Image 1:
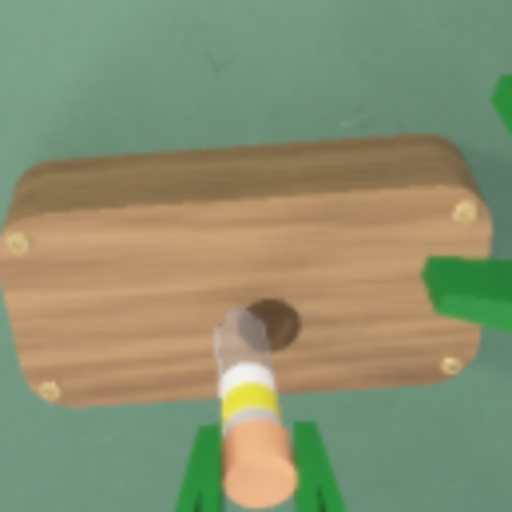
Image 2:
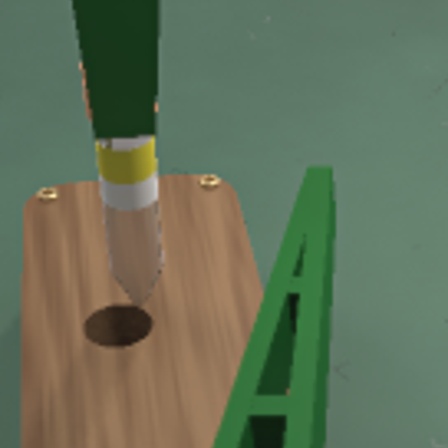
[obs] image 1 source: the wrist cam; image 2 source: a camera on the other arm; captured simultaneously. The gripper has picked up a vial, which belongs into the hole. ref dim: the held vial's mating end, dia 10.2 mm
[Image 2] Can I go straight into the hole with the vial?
No. Swing the vial's tail end 3 degrees farther from the camera, pivoting on its tip. Move the vial 4.4 mm left and 6.5 mm closer to the camera. Then push it straight in.
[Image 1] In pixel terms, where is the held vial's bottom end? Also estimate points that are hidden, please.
[237, 310]
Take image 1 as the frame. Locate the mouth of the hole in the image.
[269, 326]
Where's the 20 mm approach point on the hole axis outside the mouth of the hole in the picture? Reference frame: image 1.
[274, 382]
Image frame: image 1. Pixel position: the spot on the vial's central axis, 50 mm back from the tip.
[258, 468]
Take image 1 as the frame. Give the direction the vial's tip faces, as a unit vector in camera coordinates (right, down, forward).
[-0.06, -0.67, 0.74]
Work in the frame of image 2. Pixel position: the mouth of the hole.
[118, 325]
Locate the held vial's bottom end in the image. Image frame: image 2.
[139, 301]
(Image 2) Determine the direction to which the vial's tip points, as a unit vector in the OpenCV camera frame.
[-0.05, 0.80, 0.60]
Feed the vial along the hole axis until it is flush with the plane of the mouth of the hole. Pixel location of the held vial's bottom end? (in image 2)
[139, 302]
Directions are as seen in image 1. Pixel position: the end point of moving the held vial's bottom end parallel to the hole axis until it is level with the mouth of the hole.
[237, 309]
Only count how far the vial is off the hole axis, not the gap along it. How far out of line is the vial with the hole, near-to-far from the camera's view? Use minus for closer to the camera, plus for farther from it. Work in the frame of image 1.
-4.6 mm
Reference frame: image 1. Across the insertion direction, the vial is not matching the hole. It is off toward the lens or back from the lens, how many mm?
Toward the lens, 4.6 mm.
